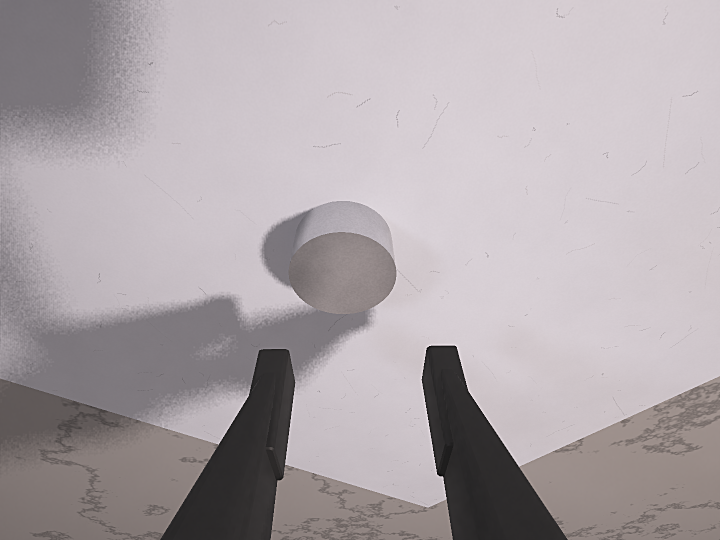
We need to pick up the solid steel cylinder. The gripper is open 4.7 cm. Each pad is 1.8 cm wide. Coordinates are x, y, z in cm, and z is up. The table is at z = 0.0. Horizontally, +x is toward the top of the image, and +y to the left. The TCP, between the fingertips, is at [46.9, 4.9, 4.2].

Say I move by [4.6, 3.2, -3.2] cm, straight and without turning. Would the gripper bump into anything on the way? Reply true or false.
true

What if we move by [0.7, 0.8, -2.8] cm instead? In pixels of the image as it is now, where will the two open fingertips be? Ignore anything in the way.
[279, 298] and [396, 295]

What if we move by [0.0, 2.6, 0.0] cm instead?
[218, 367] and [350, 365]

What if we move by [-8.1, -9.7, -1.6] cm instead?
[498, 434] and [587, 432]

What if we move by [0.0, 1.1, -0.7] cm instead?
[265, 350] and [391, 348]
